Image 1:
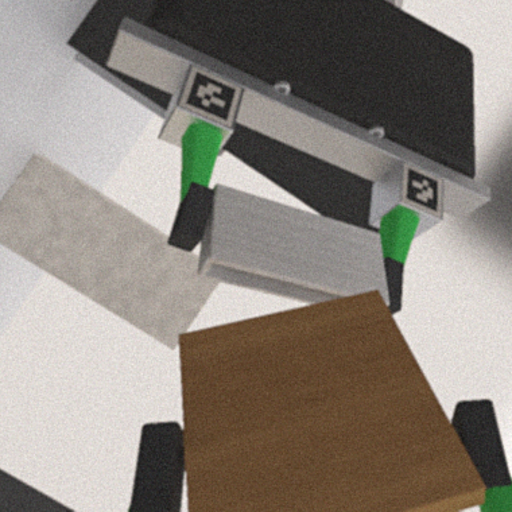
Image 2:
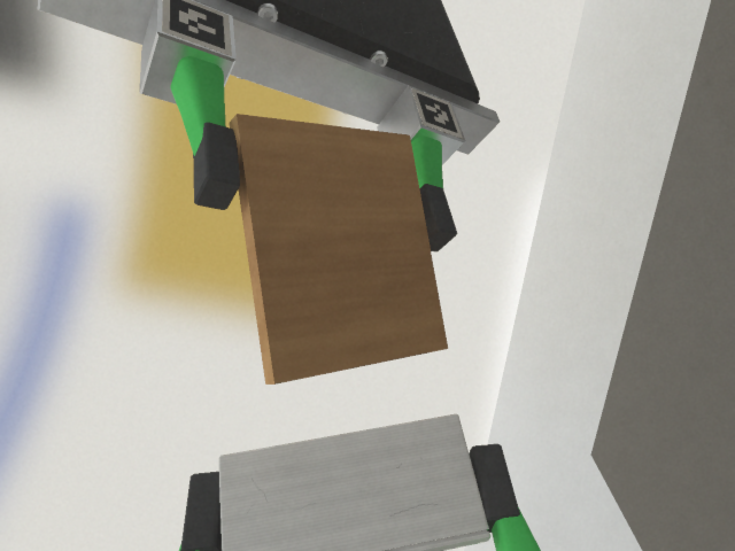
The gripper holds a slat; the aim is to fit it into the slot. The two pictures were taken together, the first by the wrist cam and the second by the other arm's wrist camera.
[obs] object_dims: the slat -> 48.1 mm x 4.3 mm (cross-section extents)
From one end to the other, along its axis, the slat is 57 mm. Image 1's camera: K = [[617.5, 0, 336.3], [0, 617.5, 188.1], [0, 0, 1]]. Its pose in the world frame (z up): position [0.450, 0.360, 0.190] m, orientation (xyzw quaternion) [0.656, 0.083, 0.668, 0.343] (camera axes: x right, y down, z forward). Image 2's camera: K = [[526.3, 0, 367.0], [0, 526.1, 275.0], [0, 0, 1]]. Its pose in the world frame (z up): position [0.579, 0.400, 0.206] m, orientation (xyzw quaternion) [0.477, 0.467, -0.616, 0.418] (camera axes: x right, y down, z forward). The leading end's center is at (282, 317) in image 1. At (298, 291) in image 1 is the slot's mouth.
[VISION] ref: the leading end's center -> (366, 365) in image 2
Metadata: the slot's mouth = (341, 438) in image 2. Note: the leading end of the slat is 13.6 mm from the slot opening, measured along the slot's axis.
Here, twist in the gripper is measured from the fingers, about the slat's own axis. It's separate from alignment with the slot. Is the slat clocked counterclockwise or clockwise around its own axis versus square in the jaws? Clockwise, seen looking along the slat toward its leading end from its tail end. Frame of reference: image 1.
Counterclockwise
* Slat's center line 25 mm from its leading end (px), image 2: (349, 257)
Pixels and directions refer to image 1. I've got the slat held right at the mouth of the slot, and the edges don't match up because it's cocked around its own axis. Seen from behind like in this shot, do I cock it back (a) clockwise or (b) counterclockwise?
a
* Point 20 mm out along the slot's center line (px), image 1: (299, 361)
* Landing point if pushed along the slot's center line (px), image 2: (377, 424)
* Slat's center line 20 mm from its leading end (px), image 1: (299, 376)
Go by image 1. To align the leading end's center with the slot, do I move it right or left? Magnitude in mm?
4 mm right
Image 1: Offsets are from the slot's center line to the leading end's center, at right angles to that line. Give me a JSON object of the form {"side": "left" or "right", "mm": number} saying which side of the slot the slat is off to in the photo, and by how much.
{"side": "left", "mm": 4}
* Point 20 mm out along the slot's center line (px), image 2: (329, 355)
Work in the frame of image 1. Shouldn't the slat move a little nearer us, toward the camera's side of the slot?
No
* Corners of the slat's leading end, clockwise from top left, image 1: (178, 333), (378, 288), (378, 302), (181, 348)
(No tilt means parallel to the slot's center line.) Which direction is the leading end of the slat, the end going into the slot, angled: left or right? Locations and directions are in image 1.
left
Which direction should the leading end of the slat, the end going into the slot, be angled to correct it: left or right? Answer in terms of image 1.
right
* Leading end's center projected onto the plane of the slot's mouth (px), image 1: (282, 270)
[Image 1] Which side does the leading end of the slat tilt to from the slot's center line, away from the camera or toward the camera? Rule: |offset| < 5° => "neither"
Away
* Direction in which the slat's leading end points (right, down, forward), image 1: [-0.26, -0.44, 0.86]
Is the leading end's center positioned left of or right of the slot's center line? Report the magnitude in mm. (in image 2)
8 mm right
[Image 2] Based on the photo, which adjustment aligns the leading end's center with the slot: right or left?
Left
